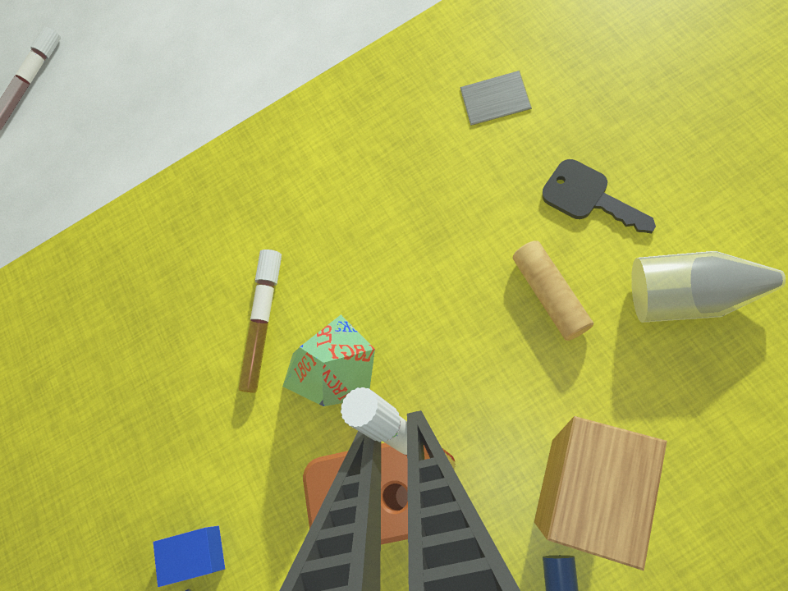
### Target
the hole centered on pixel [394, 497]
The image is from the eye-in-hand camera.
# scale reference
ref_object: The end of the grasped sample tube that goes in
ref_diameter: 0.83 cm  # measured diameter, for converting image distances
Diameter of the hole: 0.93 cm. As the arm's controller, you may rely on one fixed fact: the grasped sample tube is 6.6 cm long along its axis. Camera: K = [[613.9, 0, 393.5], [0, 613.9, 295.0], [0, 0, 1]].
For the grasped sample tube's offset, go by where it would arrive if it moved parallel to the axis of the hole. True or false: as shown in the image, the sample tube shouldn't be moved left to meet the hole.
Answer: False
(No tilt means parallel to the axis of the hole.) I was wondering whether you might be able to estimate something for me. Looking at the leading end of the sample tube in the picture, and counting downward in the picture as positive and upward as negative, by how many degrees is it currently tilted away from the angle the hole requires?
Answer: +10.5°
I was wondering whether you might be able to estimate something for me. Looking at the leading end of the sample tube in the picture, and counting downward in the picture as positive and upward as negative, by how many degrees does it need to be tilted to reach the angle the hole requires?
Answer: -10.5°
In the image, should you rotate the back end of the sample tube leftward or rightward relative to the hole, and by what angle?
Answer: Rightward, 13.2°
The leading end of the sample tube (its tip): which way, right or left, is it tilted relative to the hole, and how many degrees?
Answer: Right, 13.2°
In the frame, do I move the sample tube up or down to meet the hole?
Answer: down
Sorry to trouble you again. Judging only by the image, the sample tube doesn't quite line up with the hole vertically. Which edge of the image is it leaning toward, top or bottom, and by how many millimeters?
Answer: Top, 11 mm
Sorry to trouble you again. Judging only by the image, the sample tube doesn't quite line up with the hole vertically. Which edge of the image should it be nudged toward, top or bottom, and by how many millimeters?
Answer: Bottom, 11 mm
